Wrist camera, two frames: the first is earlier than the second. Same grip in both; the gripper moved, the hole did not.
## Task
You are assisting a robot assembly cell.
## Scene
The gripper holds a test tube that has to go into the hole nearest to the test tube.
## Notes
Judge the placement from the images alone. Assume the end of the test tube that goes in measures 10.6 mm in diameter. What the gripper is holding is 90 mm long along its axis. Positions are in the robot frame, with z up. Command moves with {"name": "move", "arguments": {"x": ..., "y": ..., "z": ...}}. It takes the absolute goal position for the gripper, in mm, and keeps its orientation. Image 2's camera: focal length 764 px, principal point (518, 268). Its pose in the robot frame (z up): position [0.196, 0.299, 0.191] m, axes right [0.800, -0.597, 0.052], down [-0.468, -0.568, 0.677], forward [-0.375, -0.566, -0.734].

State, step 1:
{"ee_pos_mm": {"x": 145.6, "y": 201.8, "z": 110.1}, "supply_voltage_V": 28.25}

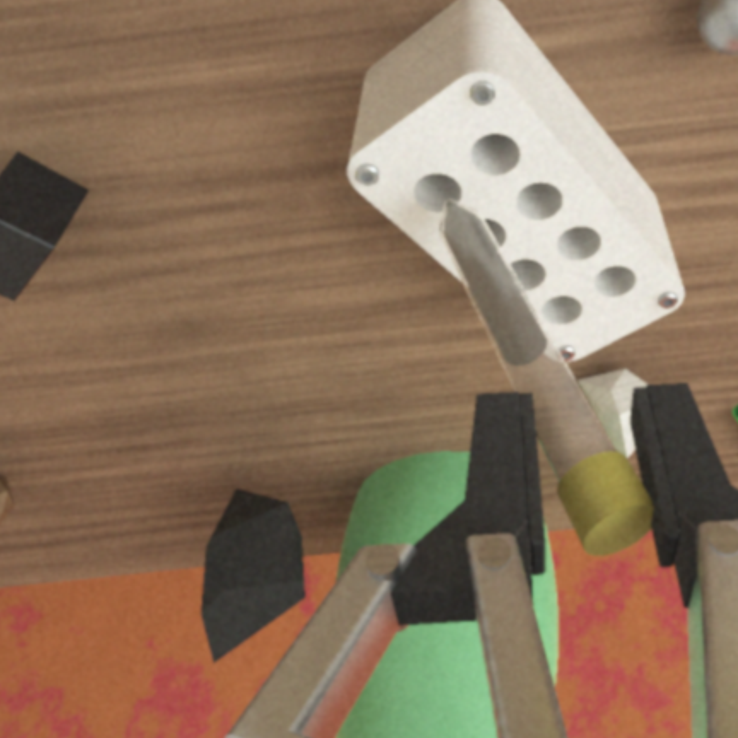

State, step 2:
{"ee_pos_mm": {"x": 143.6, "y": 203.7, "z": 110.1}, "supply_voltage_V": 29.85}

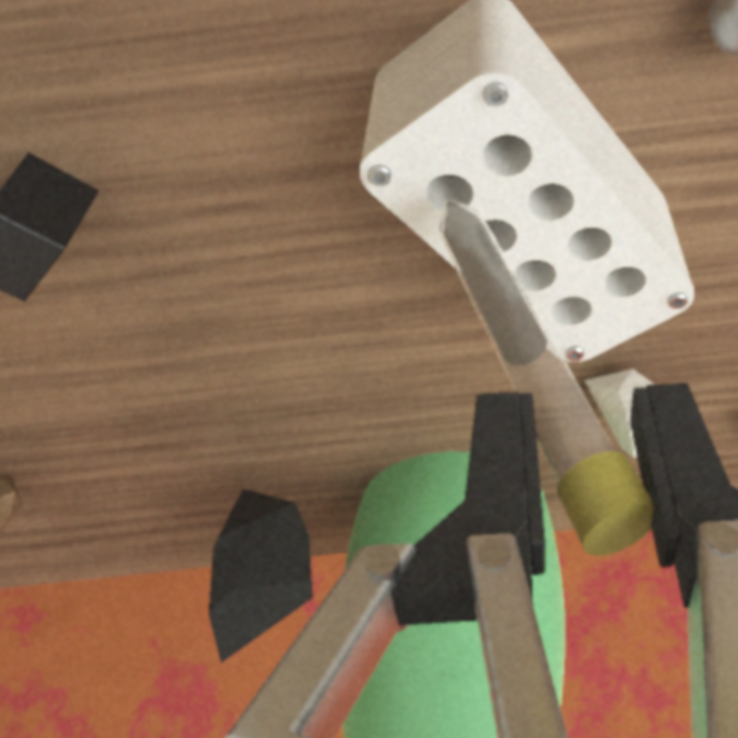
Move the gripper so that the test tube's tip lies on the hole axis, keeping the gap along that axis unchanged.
{"name": "move", "arguments": {"x": 143.1, "y": 203.1, "z": 110.1}}
